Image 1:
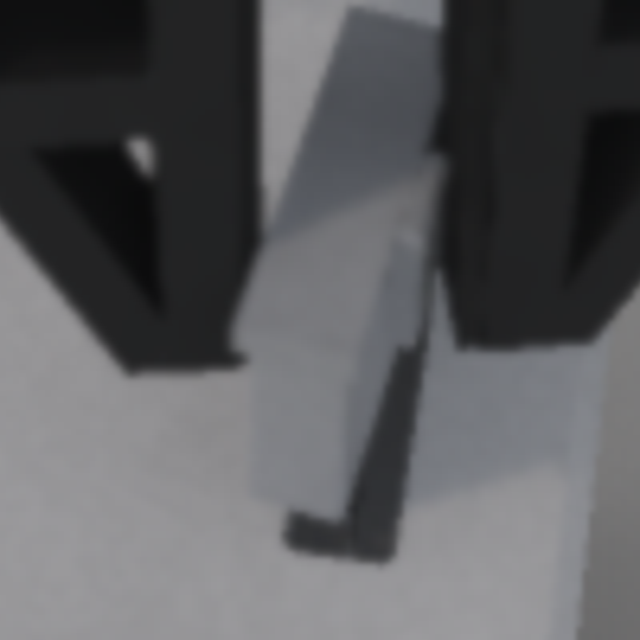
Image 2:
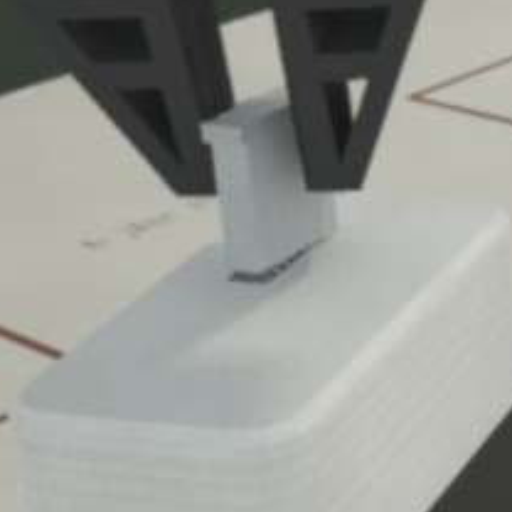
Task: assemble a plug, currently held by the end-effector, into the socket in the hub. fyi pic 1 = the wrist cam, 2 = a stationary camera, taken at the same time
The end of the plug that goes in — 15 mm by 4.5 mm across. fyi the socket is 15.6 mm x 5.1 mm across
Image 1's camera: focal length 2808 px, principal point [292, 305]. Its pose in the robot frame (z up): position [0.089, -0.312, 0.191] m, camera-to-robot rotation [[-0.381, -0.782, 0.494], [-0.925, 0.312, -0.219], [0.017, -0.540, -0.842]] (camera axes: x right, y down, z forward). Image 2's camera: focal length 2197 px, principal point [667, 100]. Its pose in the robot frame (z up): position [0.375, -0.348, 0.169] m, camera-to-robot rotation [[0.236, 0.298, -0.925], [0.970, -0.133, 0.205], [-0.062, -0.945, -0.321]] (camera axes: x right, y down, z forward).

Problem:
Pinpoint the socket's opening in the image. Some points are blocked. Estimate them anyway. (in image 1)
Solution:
[361, 409]

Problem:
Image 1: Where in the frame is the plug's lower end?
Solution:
[339, 372]

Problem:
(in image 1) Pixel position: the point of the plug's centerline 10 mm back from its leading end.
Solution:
[346, 258]

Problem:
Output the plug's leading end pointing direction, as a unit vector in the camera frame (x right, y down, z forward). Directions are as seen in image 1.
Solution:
[-0.02, 0.51, 0.86]

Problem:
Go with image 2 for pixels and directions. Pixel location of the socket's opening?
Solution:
[279, 254]

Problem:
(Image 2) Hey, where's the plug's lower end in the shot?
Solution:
[284, 249]

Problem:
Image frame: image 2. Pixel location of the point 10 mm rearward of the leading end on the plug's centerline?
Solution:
[274, 161]

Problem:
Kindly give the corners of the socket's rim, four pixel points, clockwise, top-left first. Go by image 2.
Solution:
[224, 281], [290, 225], [332, 228], [267, 284]

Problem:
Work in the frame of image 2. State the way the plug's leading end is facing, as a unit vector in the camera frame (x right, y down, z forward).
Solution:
[0.06, 0.96, 0.29]

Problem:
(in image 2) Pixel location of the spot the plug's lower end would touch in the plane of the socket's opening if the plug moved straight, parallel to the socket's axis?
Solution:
[285, 258]

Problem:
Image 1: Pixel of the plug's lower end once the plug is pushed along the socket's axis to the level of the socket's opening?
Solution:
[338, 385]

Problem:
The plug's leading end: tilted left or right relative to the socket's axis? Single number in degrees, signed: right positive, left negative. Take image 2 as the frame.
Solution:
-0.7

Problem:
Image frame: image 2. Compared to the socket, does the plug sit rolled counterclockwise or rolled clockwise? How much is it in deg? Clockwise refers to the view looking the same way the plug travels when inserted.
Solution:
7.7° clockwise

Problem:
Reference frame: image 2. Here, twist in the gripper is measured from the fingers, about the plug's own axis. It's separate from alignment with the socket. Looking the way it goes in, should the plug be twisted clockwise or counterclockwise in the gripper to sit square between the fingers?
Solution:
It should be twisted counterclockwise in the gripper.

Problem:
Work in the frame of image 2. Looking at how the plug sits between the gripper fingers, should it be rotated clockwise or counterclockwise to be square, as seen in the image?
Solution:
Counterclockwise

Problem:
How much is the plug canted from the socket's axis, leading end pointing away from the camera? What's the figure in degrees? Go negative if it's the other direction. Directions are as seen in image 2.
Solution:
-2.0

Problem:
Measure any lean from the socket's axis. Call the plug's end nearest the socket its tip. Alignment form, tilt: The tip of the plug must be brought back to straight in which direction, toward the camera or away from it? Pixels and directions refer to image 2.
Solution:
The tip must be brought back 2.0° away from the camera.

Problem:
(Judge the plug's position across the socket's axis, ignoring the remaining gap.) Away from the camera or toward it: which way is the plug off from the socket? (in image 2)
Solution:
toward

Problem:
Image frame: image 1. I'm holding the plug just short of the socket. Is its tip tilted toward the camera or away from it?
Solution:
Away from the camera.
